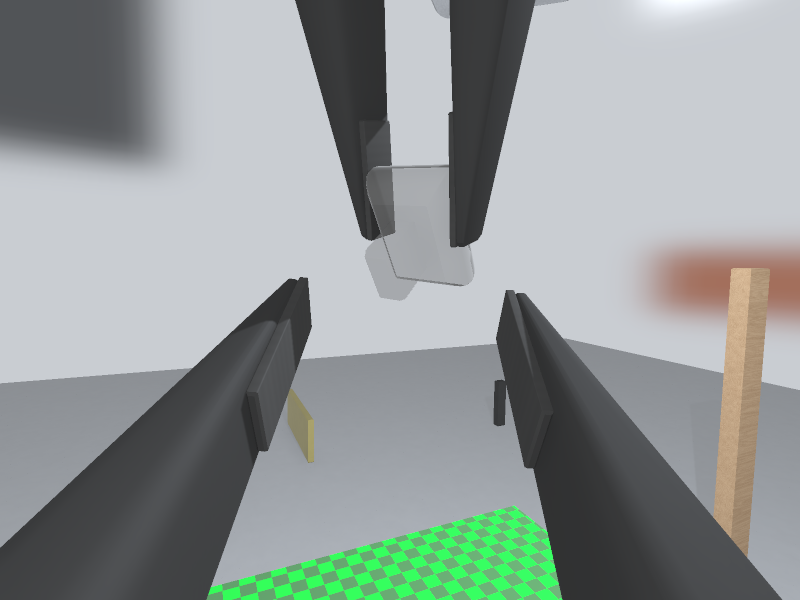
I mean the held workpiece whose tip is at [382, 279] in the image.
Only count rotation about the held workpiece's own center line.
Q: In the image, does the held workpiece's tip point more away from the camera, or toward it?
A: toward
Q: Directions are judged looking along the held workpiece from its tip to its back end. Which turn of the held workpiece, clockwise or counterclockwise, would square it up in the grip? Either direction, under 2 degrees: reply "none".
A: none
